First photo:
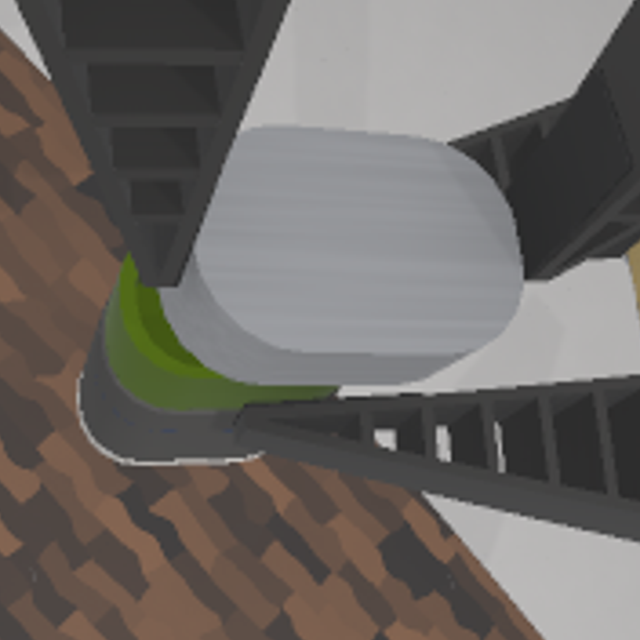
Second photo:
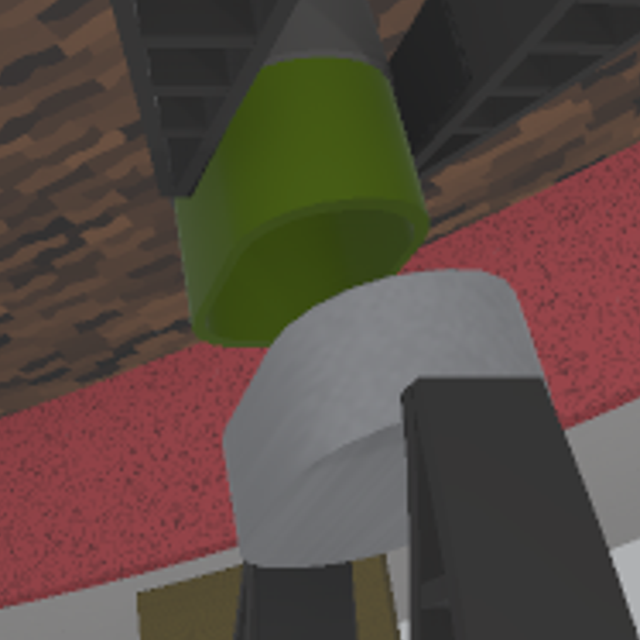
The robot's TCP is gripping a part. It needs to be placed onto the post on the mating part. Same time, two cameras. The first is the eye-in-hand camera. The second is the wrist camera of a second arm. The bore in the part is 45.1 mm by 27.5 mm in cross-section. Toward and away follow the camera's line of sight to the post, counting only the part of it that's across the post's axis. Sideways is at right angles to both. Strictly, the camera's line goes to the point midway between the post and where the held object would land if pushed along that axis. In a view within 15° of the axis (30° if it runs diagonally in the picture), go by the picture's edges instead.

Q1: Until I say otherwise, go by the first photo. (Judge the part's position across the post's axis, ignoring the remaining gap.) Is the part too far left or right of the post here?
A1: right
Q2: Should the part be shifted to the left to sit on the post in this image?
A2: Yes
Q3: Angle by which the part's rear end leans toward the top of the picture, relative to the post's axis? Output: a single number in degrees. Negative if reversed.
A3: 0
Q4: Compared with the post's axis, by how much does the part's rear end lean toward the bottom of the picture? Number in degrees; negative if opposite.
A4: 0
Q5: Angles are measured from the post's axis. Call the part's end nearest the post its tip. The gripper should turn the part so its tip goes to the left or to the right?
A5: So the tip goes to the right.
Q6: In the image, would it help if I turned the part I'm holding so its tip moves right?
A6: Yes
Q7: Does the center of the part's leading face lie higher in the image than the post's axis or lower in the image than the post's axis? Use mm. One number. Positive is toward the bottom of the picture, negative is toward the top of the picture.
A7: 3.2
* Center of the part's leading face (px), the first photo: (319, 279)
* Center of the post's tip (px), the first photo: (259, 294)
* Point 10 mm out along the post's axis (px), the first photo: (276, 271)
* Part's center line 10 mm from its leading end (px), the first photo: (349, 253)
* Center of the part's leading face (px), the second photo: (362, 379)
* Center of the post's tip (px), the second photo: (305, 283)
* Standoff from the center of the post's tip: 15.4 mm
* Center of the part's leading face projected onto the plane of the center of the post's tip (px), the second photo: (340, 266)
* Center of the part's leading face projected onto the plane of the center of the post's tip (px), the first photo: (291, 314)
